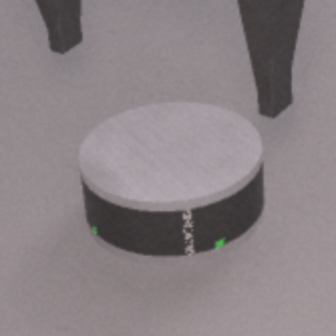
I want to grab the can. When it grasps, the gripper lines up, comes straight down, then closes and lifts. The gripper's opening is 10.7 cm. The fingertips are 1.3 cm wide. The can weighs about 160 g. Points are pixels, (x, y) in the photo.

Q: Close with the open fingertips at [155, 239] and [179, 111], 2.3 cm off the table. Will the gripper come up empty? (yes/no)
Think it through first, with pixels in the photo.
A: Way in: clear.
The fingers overlap it by 1.2 cm from their tips.
Width at the pads: 8.4 cm
Once gripped, the pads press on it head-on.
Weight: about 160 g
Center of mass: [173, 180], 0.2 cm horizontally from the middle of where it's gripped
The pads can hold that.
Answer: no
